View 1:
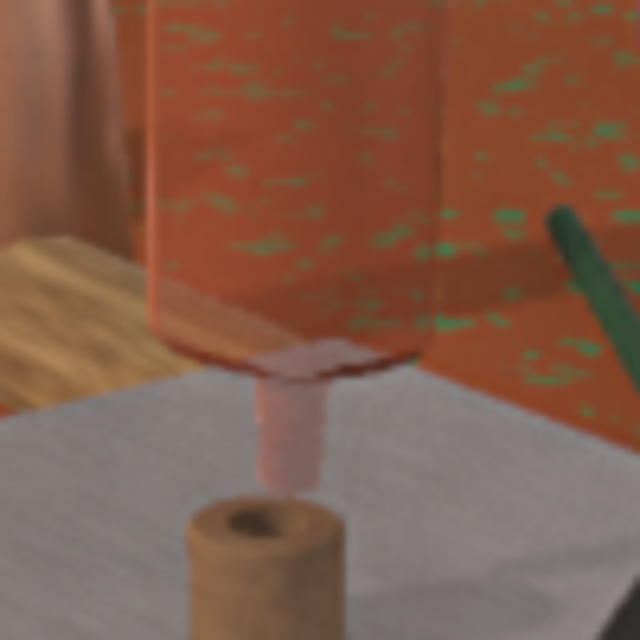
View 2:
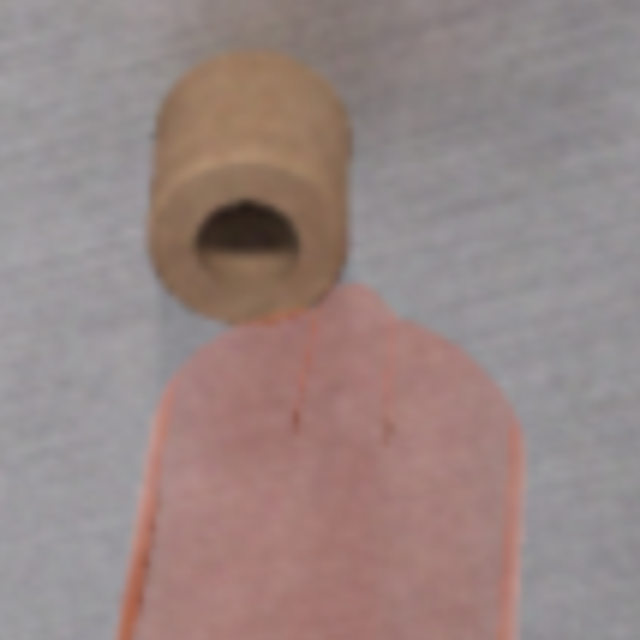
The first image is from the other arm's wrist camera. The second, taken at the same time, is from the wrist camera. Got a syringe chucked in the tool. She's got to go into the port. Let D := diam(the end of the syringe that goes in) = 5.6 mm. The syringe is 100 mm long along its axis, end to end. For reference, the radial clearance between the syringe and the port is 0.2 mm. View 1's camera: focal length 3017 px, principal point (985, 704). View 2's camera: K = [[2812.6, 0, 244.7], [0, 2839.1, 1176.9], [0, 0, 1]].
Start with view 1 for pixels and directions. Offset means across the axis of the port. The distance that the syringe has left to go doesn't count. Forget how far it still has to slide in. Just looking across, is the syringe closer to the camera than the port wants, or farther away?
farther away
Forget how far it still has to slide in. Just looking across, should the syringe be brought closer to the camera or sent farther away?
closer
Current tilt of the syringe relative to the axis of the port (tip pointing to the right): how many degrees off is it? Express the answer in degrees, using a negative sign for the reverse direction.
-1
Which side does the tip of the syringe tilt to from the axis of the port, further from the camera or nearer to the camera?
Further
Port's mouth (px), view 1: (267, 522)
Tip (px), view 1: (290, 482)
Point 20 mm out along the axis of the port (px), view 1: (264, 265)
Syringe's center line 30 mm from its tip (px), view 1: (297, 108)
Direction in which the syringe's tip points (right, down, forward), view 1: [-0.12, 0.88, 0.46]
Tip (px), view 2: (353, 316)
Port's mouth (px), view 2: (247, 246)
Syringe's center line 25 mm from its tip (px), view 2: (320, 615)
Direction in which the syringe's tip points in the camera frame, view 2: [0.09, -0.81, 0.58]
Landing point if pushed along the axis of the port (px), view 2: (354, 313)
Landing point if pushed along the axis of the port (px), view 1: (290, 486)
